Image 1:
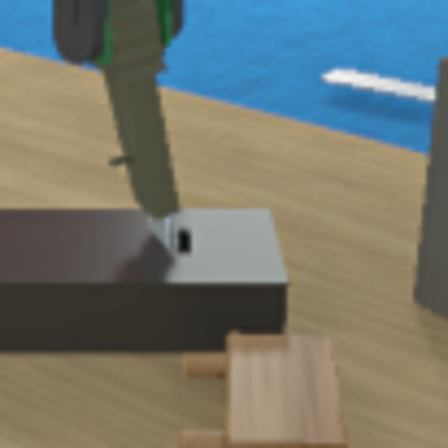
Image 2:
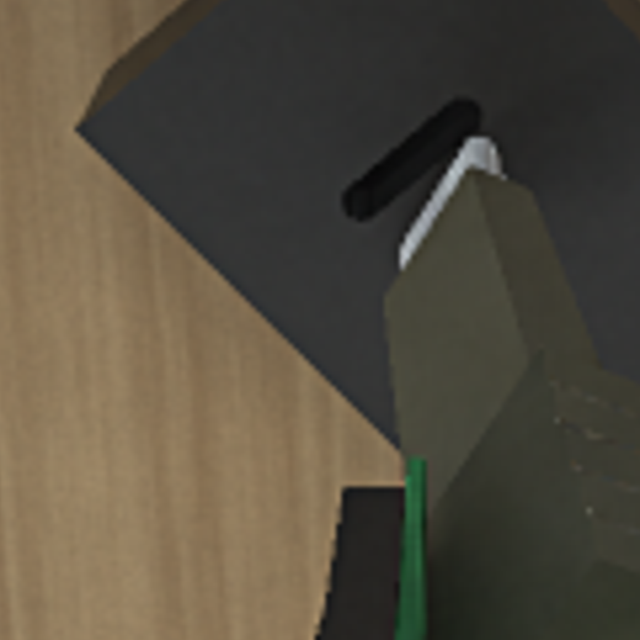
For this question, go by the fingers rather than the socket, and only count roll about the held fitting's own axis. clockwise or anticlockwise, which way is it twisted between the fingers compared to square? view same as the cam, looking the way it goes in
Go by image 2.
clockwise

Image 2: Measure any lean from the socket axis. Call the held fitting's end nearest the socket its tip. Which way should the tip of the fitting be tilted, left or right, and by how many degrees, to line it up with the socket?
Right, 9 degrees

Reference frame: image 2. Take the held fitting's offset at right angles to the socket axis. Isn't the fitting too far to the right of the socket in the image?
Yes

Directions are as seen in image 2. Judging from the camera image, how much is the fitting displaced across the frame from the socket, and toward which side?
3.1 mm toward the right

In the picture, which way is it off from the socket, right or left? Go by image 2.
right

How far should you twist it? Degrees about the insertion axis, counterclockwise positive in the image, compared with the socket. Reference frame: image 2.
-19

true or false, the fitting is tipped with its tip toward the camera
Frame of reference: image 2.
true

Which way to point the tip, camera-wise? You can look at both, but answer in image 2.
Away from the camera.

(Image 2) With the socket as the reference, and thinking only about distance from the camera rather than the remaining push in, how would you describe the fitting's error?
Further from the camera than the target

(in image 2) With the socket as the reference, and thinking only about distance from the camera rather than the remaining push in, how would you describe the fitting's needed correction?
Closer to the camera

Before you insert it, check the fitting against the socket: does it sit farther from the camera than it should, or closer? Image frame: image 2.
Farther
